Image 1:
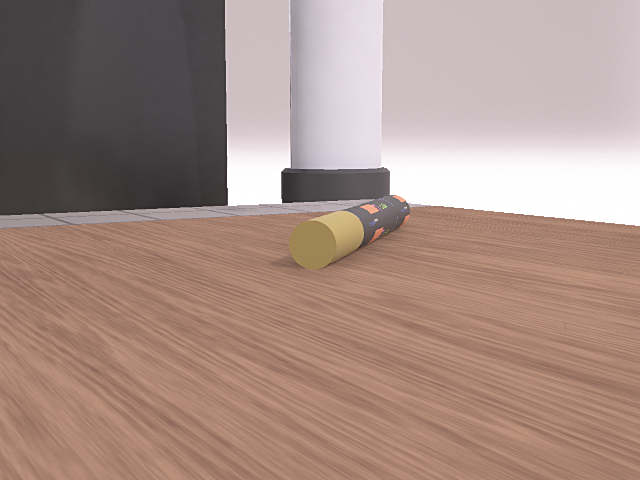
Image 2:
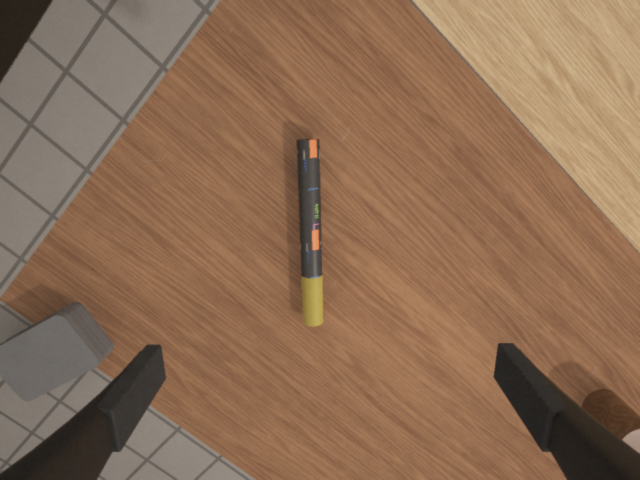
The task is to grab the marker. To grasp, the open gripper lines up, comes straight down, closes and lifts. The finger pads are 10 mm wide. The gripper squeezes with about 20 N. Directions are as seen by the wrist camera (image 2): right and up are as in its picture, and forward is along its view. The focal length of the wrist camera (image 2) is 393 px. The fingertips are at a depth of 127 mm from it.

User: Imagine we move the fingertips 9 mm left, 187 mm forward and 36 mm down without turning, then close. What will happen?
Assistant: The fingers miss it, and close on air.
